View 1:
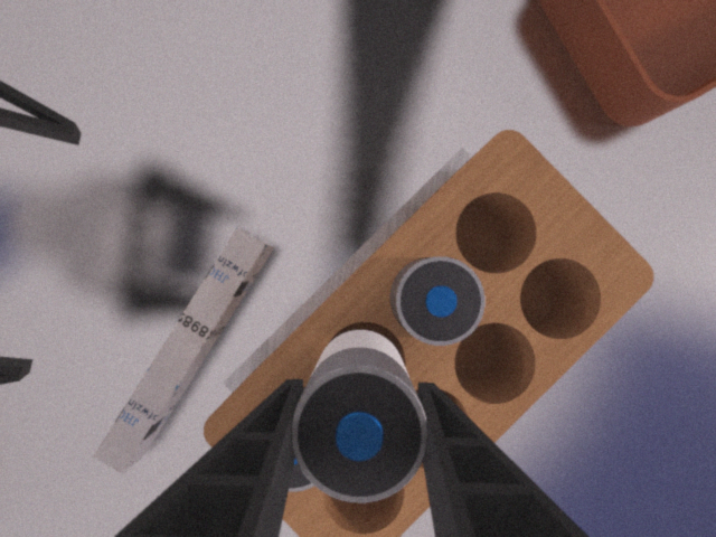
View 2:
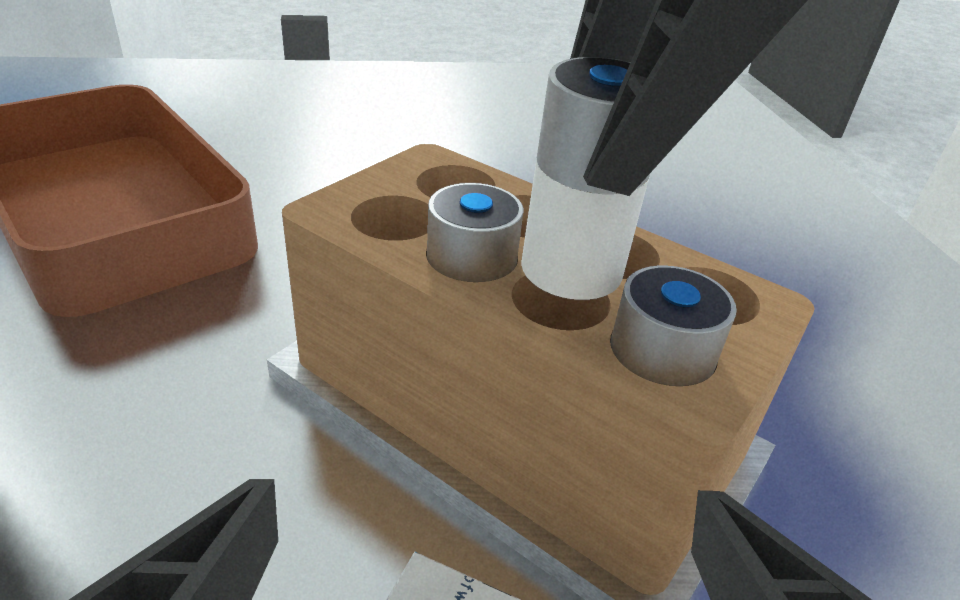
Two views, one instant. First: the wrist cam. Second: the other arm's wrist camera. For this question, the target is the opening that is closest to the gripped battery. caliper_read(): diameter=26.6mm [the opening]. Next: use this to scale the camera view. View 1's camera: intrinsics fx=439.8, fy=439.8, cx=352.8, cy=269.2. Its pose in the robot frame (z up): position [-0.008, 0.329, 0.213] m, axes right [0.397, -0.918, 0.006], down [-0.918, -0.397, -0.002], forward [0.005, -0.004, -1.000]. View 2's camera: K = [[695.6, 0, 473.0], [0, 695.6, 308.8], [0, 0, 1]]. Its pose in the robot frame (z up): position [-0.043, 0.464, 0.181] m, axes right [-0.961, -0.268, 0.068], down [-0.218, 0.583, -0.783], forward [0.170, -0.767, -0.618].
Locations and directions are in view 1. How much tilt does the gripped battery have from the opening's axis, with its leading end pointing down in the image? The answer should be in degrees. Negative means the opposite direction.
0

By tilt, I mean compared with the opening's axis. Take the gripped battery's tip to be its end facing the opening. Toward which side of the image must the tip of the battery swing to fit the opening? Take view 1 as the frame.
Left

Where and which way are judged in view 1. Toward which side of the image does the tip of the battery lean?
Right

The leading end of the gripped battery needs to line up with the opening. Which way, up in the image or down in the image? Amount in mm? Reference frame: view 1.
1 mm up
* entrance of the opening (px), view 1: (364, 362)
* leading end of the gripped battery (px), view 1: (360, 372)
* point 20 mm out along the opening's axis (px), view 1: (367, 377)
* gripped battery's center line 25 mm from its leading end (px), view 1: (360, 396)
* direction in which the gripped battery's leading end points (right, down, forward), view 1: [0.02, 0.00, 1.00]
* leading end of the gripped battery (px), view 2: (571, 268)
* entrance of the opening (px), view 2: (560, 298)
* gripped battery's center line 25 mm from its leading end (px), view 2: (589, 182)
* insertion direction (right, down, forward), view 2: [-0.07, 0.78, 0.62]
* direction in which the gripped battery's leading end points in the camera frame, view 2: [-0.07, 0.77, 0.64]
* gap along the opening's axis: 11 mm
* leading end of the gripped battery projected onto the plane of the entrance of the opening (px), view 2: (565, 302)
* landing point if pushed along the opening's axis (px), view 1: (359, 365)
